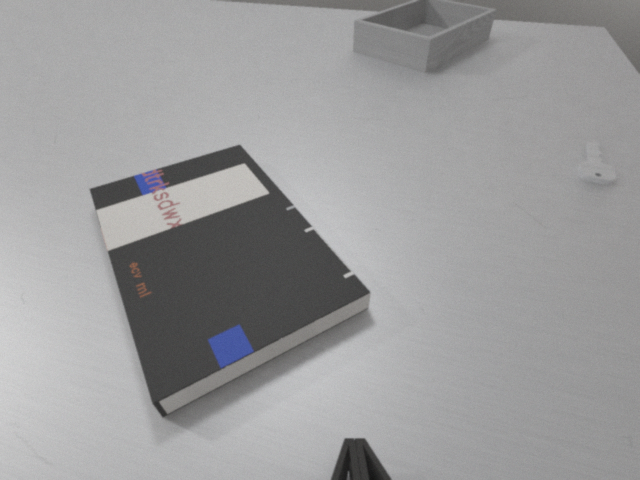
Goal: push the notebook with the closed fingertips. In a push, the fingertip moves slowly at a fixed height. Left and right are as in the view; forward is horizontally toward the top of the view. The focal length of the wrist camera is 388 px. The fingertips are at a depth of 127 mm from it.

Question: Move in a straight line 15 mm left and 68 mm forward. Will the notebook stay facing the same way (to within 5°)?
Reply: No

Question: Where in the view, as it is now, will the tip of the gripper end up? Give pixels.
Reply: [311, 288]

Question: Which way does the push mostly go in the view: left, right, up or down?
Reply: up

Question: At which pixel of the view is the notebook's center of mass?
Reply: [212, 241]

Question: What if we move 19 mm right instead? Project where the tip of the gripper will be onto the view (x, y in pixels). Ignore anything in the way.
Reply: [412, 449]

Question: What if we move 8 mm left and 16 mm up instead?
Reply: [329, 431]

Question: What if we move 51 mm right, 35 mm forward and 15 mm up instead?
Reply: [490, 331]

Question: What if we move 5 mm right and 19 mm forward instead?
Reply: [364, 392]
